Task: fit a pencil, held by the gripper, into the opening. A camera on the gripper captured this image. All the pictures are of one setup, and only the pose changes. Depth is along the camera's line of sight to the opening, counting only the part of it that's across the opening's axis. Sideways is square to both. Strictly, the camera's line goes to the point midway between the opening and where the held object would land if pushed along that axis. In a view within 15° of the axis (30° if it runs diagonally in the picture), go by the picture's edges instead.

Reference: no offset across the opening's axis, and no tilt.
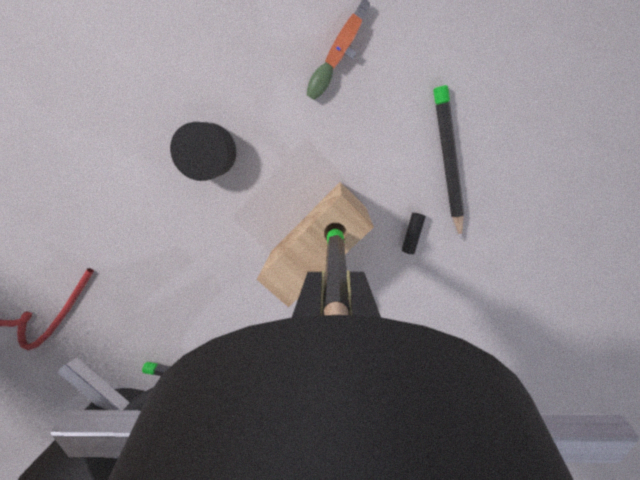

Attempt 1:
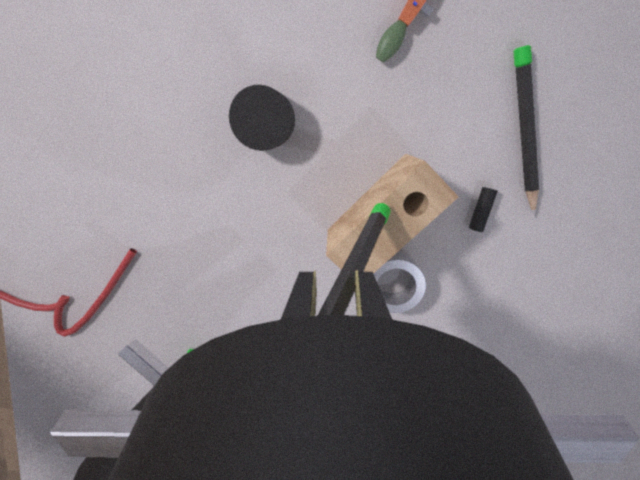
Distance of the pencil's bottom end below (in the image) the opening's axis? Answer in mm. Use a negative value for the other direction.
3
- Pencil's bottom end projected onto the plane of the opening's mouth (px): (381, 209)
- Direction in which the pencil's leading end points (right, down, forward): [0.35, -0.51, 0.78]

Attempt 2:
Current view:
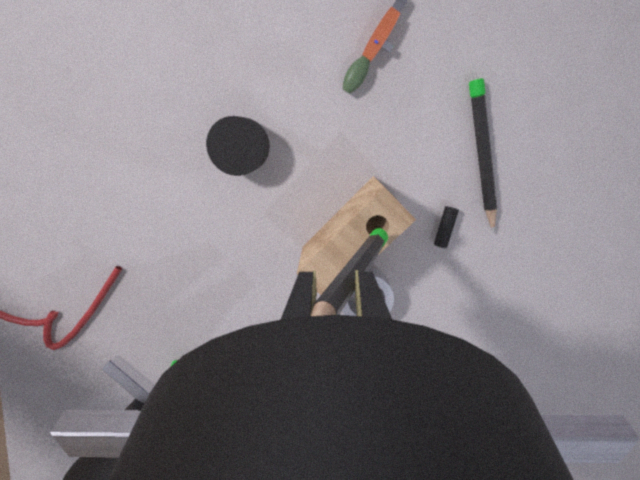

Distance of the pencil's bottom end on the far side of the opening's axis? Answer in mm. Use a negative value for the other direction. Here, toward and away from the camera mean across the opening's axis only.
2
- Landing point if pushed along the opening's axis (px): (377, 230)
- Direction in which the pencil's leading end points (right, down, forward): [0.35, -0.29, 0.89]

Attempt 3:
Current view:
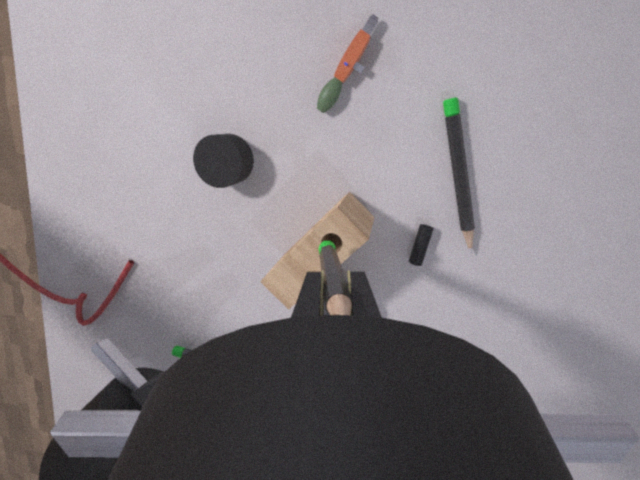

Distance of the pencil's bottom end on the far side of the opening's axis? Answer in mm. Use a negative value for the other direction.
-2
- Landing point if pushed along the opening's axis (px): (331, 240)
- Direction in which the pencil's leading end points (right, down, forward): [-0.04, -0.18, 0.98]

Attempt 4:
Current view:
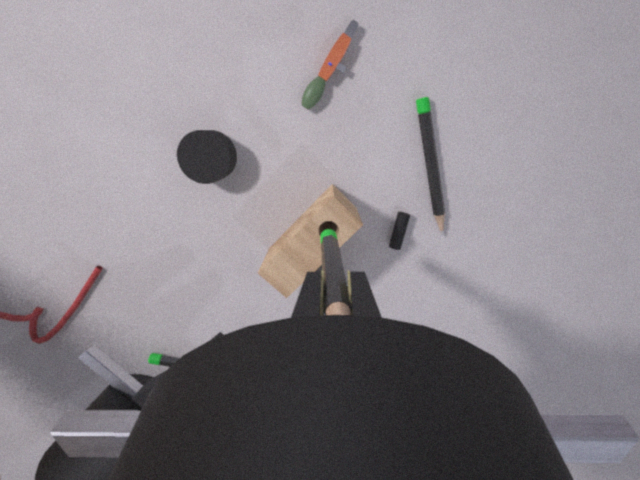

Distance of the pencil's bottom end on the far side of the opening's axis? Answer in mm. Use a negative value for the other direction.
-5
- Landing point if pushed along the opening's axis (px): (328, 223)
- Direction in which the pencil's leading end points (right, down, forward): [-0.02, -0.29, 0.96]

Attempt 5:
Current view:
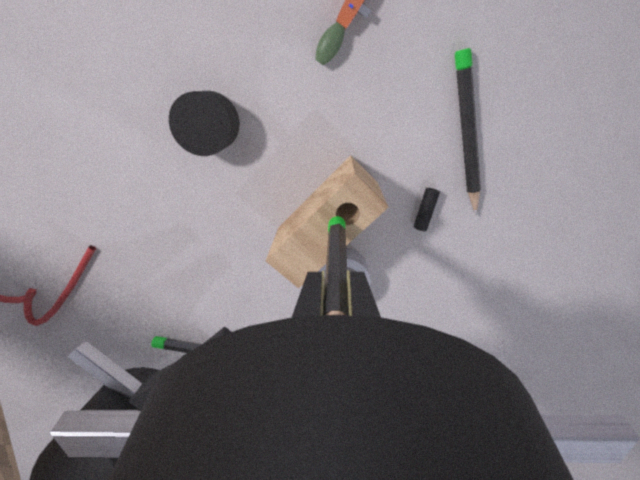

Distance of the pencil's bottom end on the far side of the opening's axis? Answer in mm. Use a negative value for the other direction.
4
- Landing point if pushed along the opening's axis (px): (336, 222)
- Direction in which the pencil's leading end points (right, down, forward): [0.04, -0.40, 0.91]

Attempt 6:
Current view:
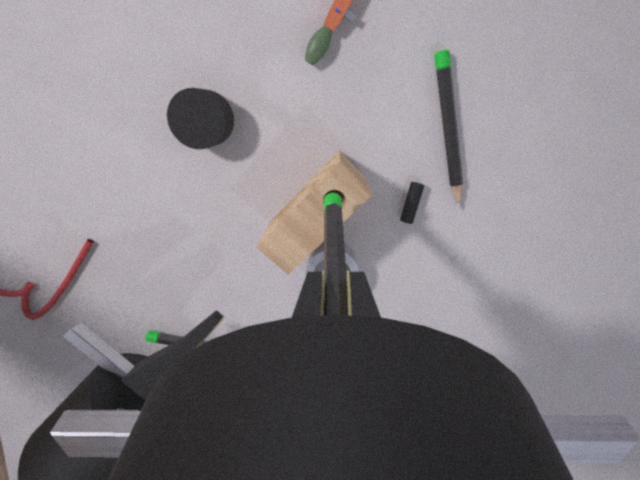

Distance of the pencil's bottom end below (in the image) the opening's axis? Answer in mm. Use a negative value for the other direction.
-5
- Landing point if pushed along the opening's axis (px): (332, 192)
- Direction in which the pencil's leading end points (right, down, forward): [0.00, -0.60, 0.80]

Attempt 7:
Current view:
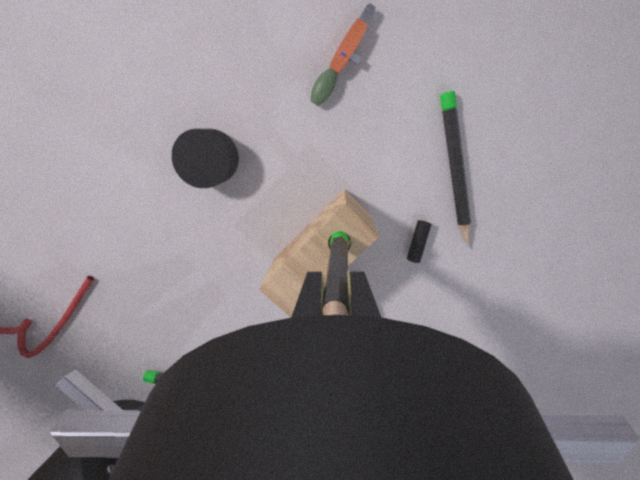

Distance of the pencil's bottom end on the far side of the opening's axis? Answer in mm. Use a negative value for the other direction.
-3
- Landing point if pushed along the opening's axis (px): (339, 237)
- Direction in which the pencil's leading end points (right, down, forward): [0.06, -0.27, 0.96]
